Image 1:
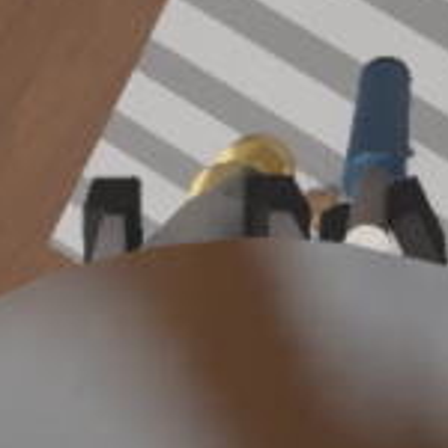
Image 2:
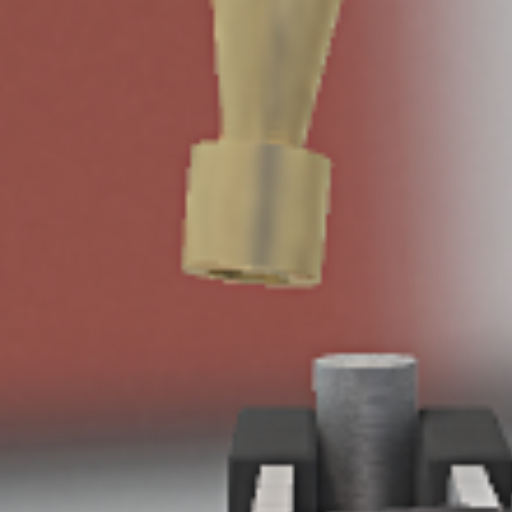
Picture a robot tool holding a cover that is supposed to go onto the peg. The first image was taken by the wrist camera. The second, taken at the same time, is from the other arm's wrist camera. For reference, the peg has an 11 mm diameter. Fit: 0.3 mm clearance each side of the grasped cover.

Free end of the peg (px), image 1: (367, 244)
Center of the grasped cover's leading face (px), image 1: (259, 169)
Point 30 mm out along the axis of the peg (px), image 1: (360, 305)
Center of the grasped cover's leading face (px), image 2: (250, 276)
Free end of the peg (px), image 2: (365, 360)
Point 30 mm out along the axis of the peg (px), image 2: (363, 72)
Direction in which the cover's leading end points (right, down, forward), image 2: [-0.09, 0.99, 0.05]
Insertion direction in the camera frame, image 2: [0.01, 0.97, 0.24]
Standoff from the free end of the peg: 6.4 mm
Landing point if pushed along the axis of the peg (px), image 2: (251, 326)
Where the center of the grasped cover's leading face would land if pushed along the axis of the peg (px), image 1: (263, 159)
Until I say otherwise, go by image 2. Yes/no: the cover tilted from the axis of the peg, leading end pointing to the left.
Yes
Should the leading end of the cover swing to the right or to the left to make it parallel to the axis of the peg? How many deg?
Right, 6°
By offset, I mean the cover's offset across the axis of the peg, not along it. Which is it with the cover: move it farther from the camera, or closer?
Move it closer to the camera, 31.8 mm.
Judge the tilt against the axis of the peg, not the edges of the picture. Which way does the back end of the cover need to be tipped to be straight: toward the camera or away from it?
The back end needs to be tipped toward the camera.
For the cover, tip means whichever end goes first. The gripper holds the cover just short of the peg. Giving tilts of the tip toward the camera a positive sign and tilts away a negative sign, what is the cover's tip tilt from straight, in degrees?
+11°
